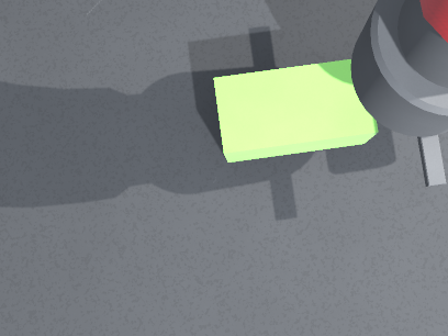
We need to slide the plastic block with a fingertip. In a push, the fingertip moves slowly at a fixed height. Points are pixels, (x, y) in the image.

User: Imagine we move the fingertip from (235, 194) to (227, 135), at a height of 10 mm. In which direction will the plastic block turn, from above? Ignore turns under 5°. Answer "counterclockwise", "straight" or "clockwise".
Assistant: clockwise
